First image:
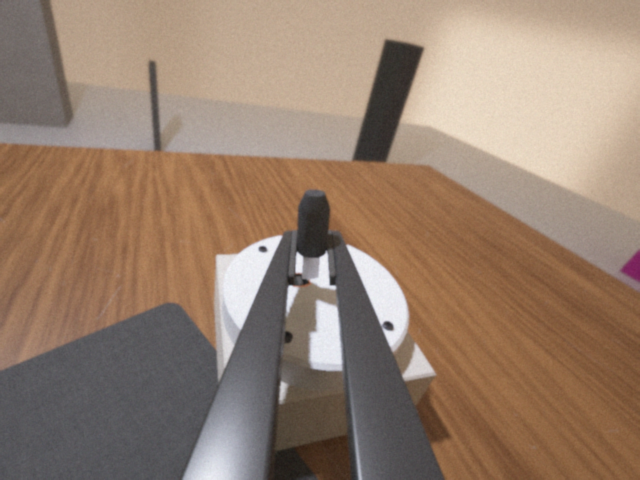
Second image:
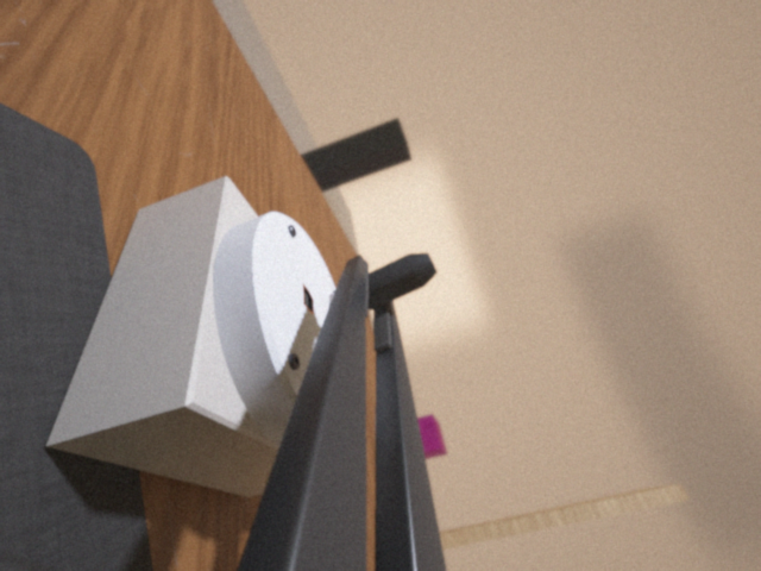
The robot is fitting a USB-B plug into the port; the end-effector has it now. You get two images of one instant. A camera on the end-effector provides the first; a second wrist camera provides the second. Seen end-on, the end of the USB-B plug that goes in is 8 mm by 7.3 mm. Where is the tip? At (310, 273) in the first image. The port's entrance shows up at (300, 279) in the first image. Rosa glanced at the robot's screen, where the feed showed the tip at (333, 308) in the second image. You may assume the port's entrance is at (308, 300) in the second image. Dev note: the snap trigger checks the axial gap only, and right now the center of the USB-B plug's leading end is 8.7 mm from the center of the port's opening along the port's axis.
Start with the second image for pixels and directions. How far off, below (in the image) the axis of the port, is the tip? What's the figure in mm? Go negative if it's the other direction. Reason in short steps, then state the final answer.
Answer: Tip at (333, 308), port at (308, 300)
Gap along the axis ≈ 8.7 mm
Pushed straight in, it lands at (310, 315)
Its miss has a component of 15.8 px toward the bottom of the picture
Scale that way ≈ 2.75 px/mm
Offset = 15.8 / 2.75 = 5.7 mm
Final answer: 5.7
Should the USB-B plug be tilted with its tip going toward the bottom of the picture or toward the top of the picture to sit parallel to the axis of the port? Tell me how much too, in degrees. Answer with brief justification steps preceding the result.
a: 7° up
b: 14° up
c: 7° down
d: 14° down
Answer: Tip at (333, 308)
30 mm back along its center line: (409, 273)
If it were straight, that would be at (414, 283)
The difference has a component of 11.3 px toward the top of the picture
At about 2.92 px/mm, that's 11.3 / 2.92 = 3.9 mm
Its back end leans asin(3.9 / 30) = 7° that way, so its tip points toward the bottom of the picture
Final answer: a
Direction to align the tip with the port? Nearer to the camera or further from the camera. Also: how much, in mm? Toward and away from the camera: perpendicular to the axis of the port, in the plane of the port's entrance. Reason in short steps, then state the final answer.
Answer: The second image: tip at (333, 308), port at (308, 300)
The first image: tip at (310, 273), port at (300, 279)
Let g be the gap along the axis, d the offset away from the second image's camera, and s the offset downward in the second image
s ≈ 5.7 mm
In the second image it looks 7.4 mm out along the axis: 0.95 g + 0.31 d - 0.01 s = 7.4
In the first image it looks 3.8 mm across the axis (right is positive): 0.47 d + 0.88 s = 3.8
Solving: g = 8.7 mm, d = -2.6 mm
Final answer: Further, 2.6 mm
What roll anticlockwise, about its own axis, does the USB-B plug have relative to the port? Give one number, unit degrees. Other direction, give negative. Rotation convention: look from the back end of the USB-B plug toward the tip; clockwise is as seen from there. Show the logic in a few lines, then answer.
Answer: Across its tip, its midline runs from (328, 301) to (338, 315)
Matched to the port, that would run from (328, 304) to (338, 313)
So it's rolled about 16° clockwise
Final answer: -16
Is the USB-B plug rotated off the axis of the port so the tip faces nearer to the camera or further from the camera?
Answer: Further
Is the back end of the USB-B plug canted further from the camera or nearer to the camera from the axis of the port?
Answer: Nearer
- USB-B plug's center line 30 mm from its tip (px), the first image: (313, 213)
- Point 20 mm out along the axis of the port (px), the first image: (308, 244)
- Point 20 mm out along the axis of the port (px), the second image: (359, 283)
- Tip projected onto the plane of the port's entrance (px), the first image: (306, 288)
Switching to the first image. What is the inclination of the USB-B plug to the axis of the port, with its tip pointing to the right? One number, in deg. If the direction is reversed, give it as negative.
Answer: 8
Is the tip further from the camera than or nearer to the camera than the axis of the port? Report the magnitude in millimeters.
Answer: Nearer, 5.1 mm
